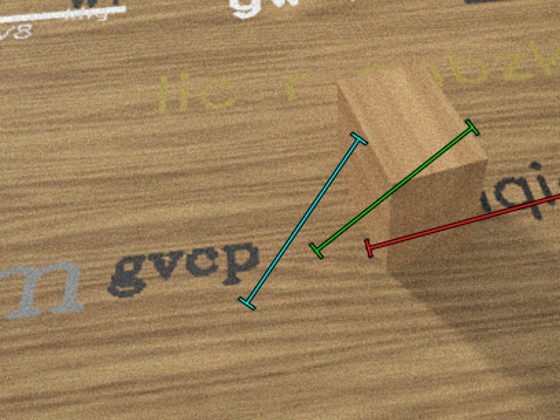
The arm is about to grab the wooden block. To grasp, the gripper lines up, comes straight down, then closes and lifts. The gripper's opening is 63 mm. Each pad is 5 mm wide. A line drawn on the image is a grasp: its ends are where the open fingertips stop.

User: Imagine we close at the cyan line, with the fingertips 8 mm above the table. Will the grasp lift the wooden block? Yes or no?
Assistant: No
